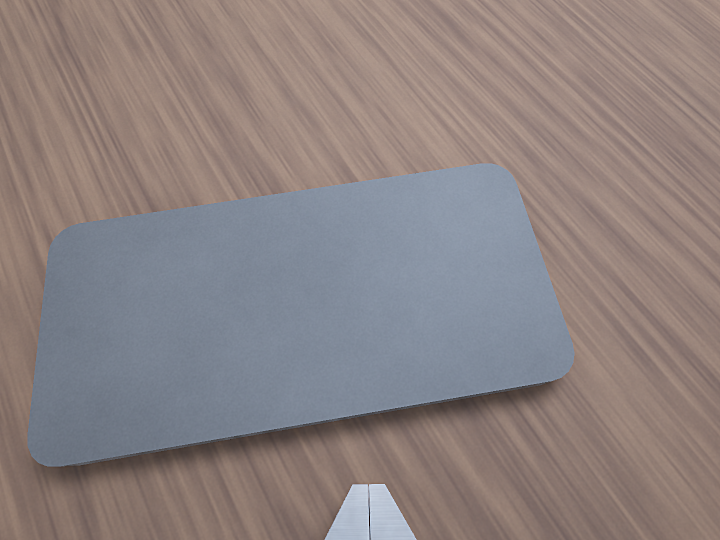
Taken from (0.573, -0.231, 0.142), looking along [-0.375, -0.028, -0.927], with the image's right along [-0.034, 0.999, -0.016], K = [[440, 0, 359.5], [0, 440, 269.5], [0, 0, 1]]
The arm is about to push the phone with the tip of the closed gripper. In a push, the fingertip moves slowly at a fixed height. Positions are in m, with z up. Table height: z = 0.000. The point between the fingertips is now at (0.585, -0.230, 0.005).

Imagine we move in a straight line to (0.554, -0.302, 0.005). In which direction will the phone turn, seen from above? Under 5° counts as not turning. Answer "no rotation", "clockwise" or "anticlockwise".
clockwise
